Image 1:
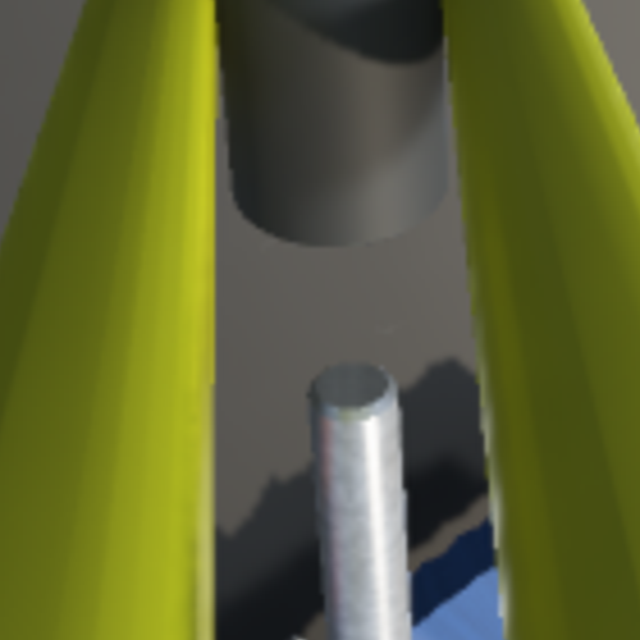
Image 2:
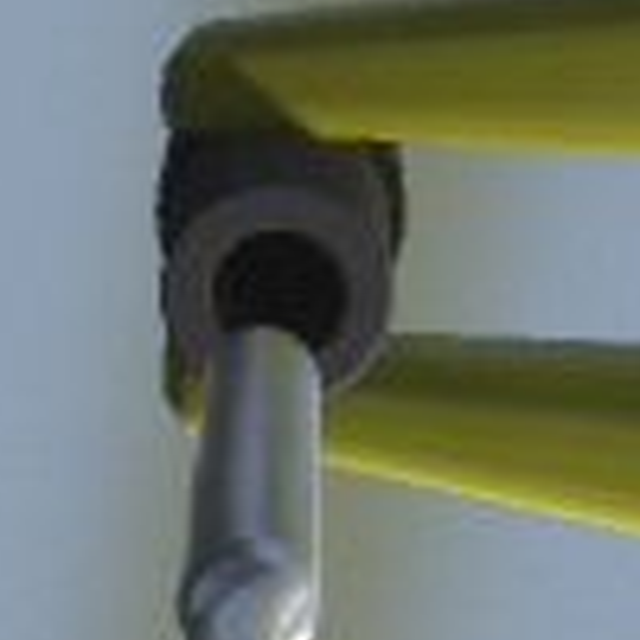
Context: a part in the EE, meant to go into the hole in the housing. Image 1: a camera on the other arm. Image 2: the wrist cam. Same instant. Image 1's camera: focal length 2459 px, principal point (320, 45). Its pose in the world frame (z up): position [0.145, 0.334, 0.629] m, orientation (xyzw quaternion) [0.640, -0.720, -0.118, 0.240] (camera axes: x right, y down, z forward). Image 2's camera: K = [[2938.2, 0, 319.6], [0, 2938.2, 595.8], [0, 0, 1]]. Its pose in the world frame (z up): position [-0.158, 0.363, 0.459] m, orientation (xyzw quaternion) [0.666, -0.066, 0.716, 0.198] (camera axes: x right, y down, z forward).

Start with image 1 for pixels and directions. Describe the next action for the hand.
It's lined up and straight, so slide it straight in.
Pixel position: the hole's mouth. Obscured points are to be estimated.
(340, 185)
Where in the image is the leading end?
(352, 385)
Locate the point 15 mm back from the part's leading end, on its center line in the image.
(361, 523)
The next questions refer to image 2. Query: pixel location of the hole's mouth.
(277, 296)
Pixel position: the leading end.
(261, 379)
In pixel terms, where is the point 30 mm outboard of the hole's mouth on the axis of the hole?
(270, 429)
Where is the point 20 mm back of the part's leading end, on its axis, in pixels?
(254, 483)
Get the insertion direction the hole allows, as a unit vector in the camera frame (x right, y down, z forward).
[0.00, -0.37, 0.93]
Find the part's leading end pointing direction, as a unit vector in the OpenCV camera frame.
[0.00, -0.37, 0.93]
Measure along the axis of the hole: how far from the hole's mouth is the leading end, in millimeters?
20 mm
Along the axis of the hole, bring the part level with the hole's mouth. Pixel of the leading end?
(266, 294)
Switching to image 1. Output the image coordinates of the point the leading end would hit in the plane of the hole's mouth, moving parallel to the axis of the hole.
(338, 180)
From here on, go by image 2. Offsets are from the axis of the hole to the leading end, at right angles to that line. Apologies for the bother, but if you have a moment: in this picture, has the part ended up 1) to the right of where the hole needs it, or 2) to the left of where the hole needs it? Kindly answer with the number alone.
2
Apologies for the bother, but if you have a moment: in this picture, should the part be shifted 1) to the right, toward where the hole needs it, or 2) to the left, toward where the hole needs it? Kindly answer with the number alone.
1
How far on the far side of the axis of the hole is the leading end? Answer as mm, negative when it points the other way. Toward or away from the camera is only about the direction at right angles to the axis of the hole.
0
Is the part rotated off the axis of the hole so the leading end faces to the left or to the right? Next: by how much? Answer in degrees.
0°
